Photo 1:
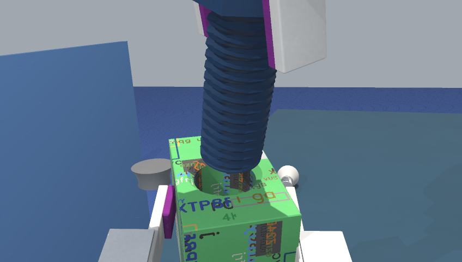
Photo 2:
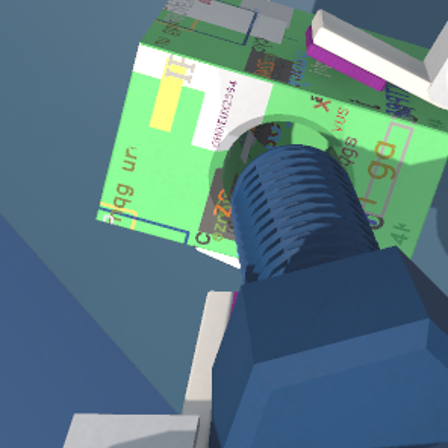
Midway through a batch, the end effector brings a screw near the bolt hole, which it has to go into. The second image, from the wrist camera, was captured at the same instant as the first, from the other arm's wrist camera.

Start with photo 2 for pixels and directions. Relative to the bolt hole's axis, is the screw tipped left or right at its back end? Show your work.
Tip at x=291, y=198
50 mm back along its center line: x=344, y=377
If it were straight, that would be at x=260, y=380
The difference has a component of 82.0 px right
At about 8.47 px/mm, that's 82.0 / 8.47 = 9.7 mm
Its back end leans asin(9.7 / 50) = 11° that way, so its tip points left
=> right
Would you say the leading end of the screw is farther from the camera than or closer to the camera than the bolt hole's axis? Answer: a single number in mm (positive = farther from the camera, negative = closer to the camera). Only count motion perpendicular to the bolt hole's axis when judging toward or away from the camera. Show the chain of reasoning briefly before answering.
Photo 2: tip at x=291, y=198, bolt hole at x=281, y=182
Photo 1: tip at x=230, y=153, bolt hole at x=224, y=173
Let g be the gap along the axis, d the offset away from photo 2's camera, and s the offset to the right in photo 2
s ≈ 2.1 mm
In photo 2 it looks 2.2 mm out along the axis: 0.42 g + 0.91 d - 0.01 s = 2.2
In photo 1 it looks 6.0 mm out along the axis: 0.84 g - 0.16 d - 0.52 s = 6.0
Solving: g = 8.2 mm, d = -1.3 mm
=> -1.3
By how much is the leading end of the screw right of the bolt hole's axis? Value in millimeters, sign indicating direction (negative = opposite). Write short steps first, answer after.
Tip at x=291, y=198, bolt hole at x=281, y=182
Gap along the axis ≈ 8.2 mm
Pushed straight in, it lands at x=295, y=177
Its miss has a component of 12.7 px right
Scale that way ≈ 5.98 px/mm
Offset = 12.7 / 5.98 = 2.1 mm
=> 2.1
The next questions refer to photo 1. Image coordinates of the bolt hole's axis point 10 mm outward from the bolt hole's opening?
x=224, y=146
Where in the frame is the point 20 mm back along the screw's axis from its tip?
x=237, y=99
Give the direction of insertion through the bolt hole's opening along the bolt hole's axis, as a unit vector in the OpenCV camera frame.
[0.00, 0.89, 0.45]
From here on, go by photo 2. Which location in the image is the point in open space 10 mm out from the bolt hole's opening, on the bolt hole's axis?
x=276, y=208
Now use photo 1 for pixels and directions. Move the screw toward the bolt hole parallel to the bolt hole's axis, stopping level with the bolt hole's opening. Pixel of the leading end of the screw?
x=230, y=175
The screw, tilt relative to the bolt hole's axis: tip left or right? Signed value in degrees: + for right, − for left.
-5
